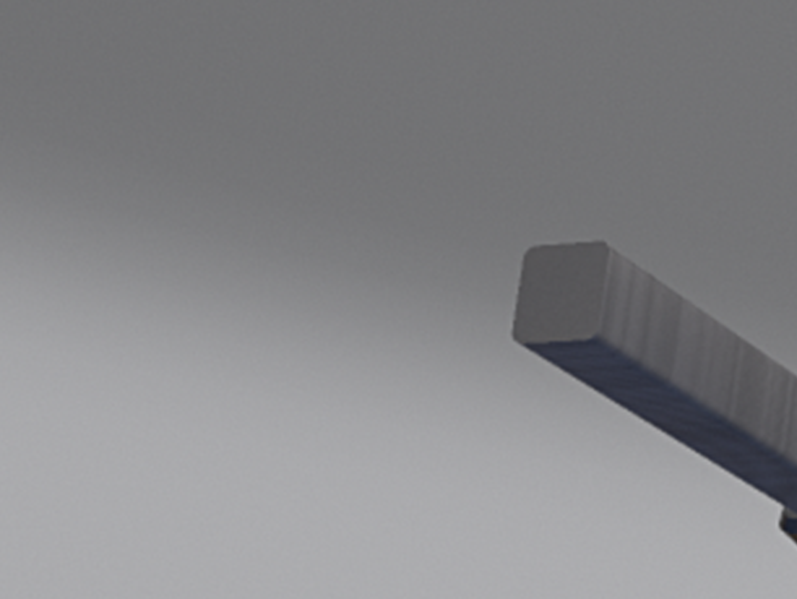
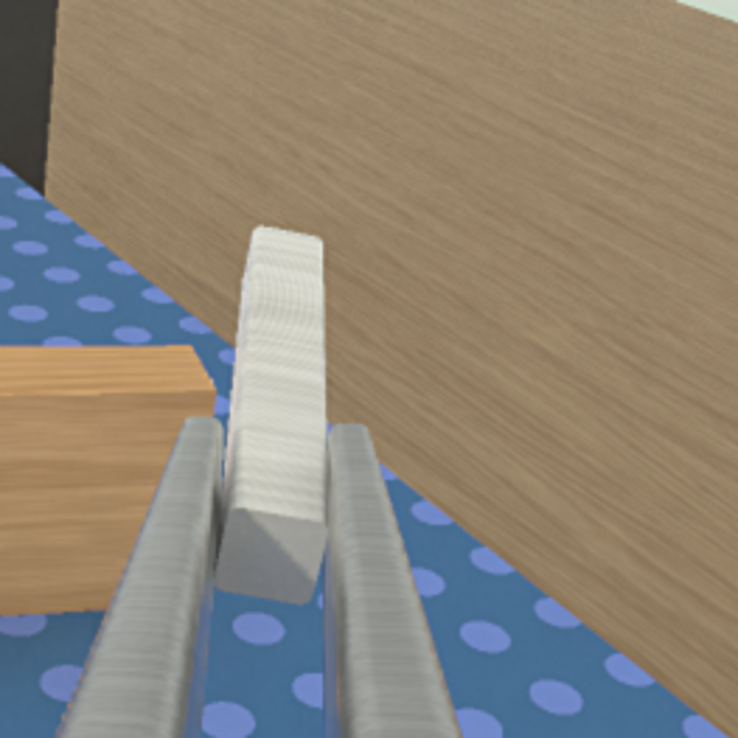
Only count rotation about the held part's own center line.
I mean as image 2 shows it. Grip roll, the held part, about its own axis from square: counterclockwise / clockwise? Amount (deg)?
9° clockwise
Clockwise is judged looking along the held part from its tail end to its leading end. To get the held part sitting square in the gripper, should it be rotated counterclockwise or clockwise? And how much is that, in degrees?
9° counterclockwise
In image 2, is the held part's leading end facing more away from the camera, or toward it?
away
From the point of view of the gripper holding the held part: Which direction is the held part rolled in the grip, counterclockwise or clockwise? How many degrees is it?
9° clockwise
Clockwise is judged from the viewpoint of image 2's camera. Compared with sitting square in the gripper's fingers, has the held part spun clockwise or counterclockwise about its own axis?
clockwise
